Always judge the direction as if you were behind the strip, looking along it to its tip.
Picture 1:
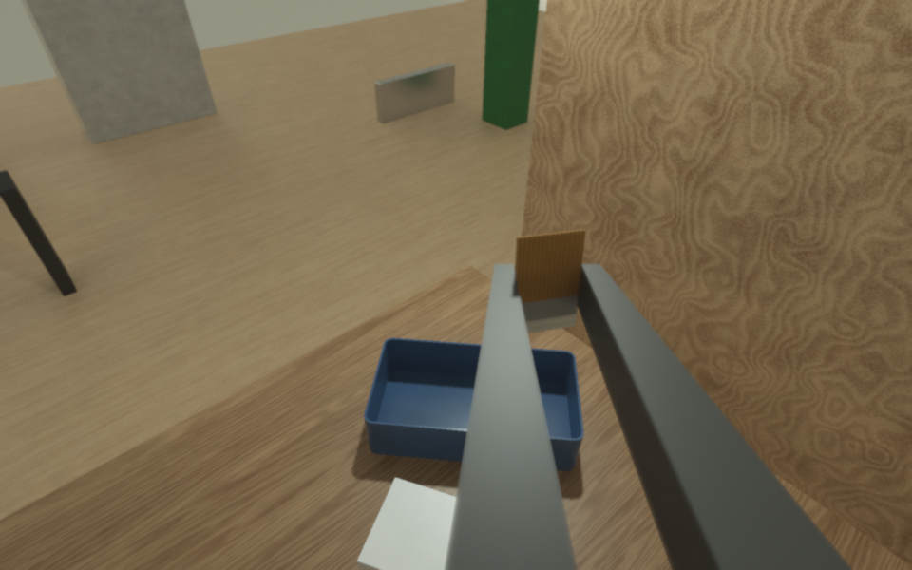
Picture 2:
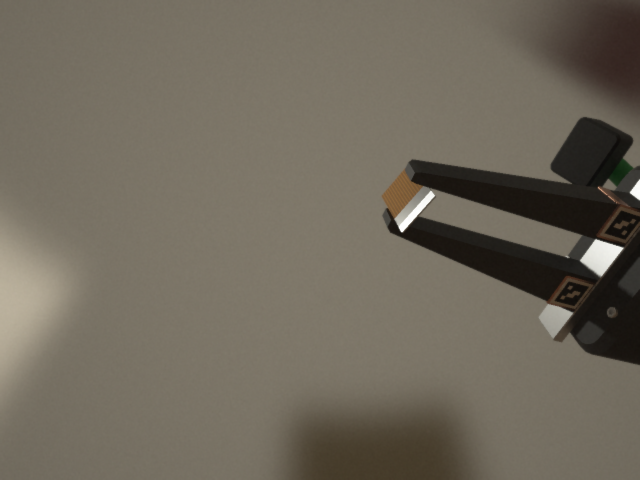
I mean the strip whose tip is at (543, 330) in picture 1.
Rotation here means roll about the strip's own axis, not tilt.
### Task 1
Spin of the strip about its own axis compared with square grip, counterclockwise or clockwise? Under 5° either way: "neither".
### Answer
counterclockwise
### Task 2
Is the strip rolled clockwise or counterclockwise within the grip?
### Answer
counterclockwise
